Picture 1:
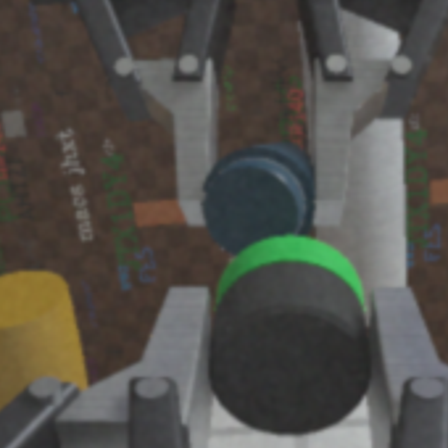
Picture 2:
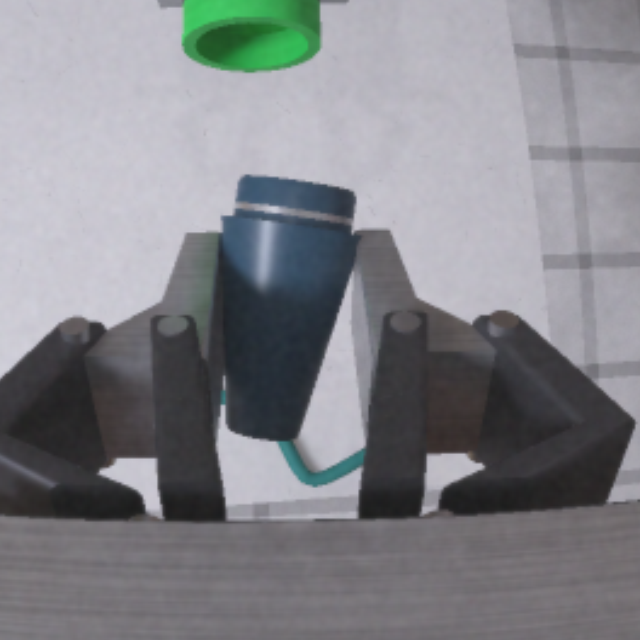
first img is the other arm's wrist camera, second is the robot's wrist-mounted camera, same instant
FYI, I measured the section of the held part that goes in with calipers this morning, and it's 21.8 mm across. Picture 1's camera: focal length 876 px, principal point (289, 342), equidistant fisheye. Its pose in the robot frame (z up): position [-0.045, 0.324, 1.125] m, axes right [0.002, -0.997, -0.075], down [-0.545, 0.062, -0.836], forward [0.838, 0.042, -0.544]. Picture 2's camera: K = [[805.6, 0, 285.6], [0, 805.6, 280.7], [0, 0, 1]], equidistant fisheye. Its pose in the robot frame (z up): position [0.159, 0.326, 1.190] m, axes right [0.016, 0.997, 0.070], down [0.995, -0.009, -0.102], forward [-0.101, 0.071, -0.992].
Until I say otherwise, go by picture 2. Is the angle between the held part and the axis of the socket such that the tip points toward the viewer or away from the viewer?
toward

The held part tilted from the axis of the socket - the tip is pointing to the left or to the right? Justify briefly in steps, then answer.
Tip at (298, 184)
30 mm back along its center line: (274, 346)
If it were straight, that would be at (301, 349)
The difference has a component of 26.5 px to the left
At about 5.55 px/mm, that's 26.5 / 5.55 = 4.8 mm
Its tail end leans asin(4.8 / 30) = 9° that way, so its tip points to the right
=> right

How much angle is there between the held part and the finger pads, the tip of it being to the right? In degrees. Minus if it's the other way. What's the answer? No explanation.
9

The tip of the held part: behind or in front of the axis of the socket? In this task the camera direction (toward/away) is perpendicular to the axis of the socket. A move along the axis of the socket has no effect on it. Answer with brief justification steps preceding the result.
Picture 2: tip at (298, 184), socket at (251, 46)
Picture 1: tip at (250, 213), socket at (289, 300)
Let g be the gap along the axis, d the offset away from picture 2's camera, and s the offset to the right in picture 2
s ≈ 8.4 mm
In picture 2 it looks 25.0 mm out along the axis: 0.91 g + 0.4 d - 0.01 s = 25.0
In picture 1 it looks 18.8 mm out along the axis: 0.52 g - 0.85 d - 0.01 s = 18.8
Solving: g = 29.4 mm, d = -4.2 mm
=> in front
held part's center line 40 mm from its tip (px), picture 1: (282, 172)
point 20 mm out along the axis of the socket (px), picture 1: (289, 250)
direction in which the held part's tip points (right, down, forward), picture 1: [-0.16, 0.40, -0.90]
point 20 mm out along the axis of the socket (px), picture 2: (252, 142)
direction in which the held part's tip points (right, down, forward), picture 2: [0.14, -0.99, -0.06]
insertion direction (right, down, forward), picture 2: [-0.02, -0.99, 0.12]
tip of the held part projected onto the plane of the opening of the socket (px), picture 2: (294, 37)
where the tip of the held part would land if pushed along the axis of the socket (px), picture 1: (244, 282)
